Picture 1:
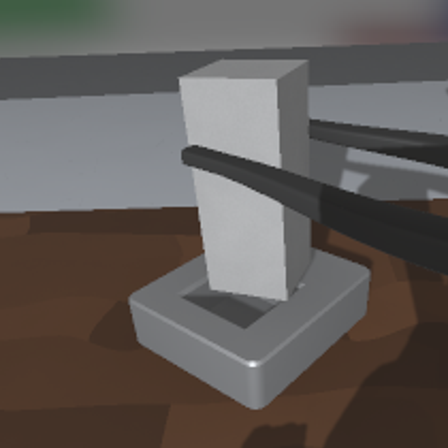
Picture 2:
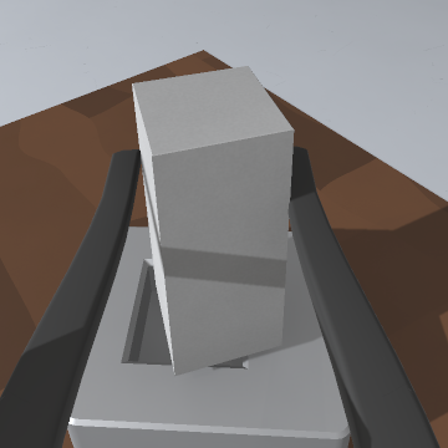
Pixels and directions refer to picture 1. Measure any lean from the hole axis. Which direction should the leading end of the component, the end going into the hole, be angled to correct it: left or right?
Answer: left
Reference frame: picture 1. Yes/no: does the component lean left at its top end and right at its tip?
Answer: yes
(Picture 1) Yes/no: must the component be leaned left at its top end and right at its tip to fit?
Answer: no
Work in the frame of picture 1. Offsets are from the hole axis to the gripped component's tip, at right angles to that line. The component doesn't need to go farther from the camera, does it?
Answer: No, it doesn't.
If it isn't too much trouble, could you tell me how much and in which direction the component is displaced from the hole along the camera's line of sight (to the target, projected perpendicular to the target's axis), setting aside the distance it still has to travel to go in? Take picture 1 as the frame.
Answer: 3 mm away from the camera
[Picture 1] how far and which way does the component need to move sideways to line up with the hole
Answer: 9 mm left
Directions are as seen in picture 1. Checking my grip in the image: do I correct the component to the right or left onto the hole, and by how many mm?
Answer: Left, 9 mm
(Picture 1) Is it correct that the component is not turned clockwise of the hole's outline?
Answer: Yes
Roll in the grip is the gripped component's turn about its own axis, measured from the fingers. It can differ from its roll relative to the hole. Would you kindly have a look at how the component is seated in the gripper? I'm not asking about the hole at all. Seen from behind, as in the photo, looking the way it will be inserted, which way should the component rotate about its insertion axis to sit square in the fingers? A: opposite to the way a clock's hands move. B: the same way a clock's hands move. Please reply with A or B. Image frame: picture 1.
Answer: B
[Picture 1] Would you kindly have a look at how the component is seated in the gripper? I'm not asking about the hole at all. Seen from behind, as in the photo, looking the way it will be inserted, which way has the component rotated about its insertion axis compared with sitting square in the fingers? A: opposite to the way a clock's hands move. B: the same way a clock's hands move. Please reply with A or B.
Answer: A
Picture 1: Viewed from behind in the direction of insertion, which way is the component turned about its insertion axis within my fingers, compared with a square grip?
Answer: Anticlockwise
